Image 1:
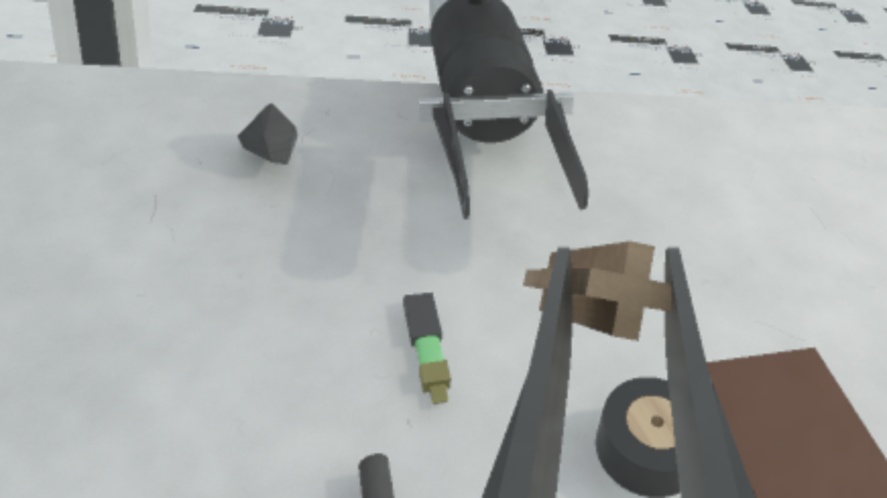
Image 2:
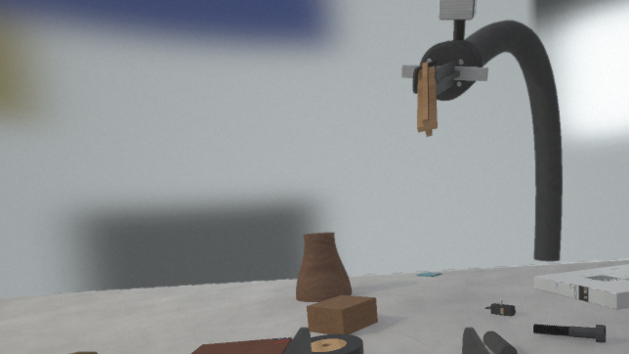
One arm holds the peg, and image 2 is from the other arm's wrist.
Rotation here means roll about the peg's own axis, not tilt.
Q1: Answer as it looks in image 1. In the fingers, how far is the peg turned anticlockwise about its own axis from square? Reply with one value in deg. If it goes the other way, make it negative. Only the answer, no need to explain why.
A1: -11
